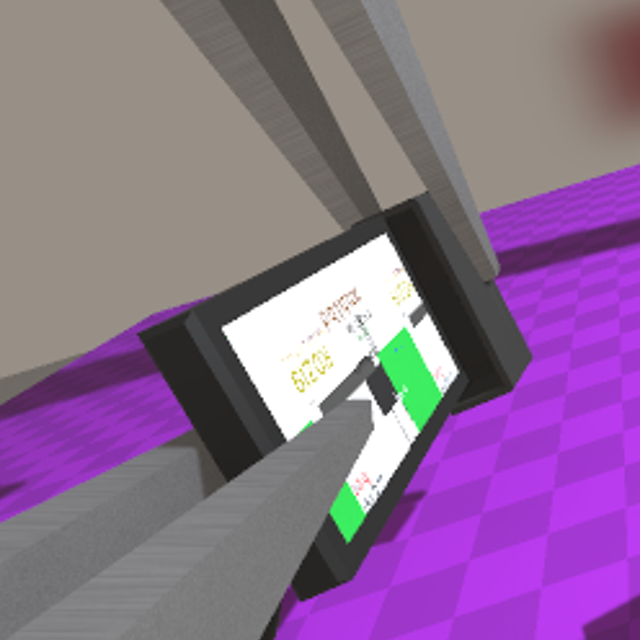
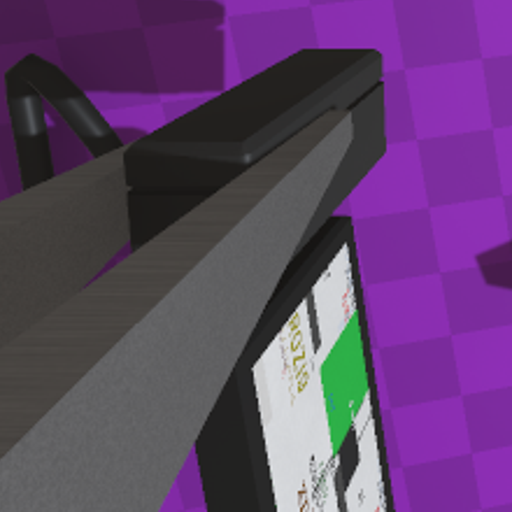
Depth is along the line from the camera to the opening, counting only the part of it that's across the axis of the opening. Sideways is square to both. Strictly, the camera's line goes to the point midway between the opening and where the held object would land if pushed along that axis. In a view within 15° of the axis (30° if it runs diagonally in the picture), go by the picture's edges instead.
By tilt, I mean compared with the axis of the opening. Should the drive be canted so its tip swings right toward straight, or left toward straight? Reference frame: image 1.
Right

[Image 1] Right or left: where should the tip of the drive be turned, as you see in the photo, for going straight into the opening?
right

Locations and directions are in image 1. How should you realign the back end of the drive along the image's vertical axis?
Tilt it down

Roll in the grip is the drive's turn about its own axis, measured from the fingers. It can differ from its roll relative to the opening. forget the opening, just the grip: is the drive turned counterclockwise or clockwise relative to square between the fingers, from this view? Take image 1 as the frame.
counterclockwise

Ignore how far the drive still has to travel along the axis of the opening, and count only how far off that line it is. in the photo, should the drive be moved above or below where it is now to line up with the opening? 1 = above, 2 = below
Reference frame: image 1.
2

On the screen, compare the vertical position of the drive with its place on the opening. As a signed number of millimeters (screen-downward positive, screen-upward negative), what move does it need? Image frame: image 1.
+4.7 mm

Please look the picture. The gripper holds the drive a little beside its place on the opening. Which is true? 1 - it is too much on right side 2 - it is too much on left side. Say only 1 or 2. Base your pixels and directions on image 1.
2
